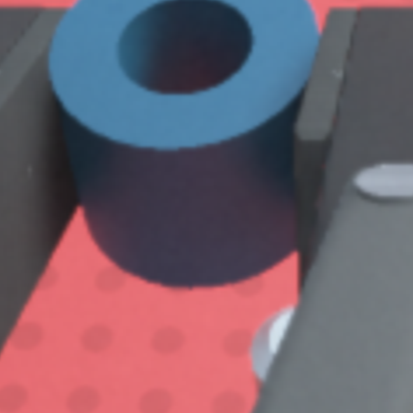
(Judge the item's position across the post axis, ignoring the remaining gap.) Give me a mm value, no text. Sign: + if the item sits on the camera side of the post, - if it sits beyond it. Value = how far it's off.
-1
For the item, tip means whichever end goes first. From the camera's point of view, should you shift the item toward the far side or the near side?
The near side
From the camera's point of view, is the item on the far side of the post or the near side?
The far side
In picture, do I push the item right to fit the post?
Yes
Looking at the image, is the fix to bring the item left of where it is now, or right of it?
The fix is to bring it right.
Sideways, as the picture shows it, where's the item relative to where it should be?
Too far left
